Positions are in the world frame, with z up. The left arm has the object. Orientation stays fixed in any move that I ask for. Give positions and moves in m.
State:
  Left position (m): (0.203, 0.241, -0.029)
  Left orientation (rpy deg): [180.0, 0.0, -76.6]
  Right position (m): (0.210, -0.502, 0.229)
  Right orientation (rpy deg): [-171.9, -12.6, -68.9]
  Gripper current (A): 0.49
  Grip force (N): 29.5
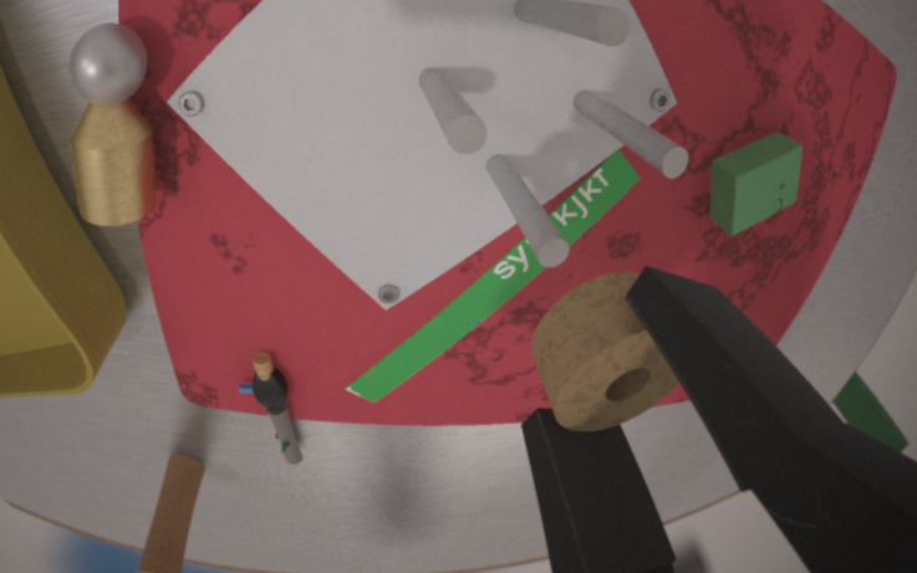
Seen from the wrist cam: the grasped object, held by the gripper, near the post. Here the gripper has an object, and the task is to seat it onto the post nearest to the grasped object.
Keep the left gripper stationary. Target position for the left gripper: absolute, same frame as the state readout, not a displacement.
(0.203, 0.241, -0.029)
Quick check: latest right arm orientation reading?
[-171.9, -12.6, -68.9]
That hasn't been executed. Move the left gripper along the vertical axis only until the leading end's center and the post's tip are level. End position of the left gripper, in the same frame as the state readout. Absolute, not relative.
(0.203, 0.241, -0.050)
